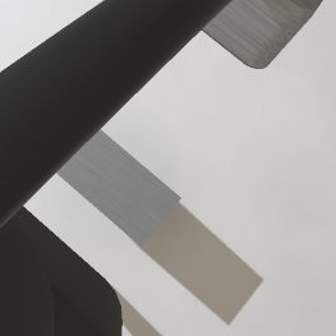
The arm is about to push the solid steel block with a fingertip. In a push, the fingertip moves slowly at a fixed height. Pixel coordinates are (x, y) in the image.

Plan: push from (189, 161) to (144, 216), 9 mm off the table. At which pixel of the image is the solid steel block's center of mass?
(115, 182)

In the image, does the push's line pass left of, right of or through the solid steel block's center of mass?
Right of it

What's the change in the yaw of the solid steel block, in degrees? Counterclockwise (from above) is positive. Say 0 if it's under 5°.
-33
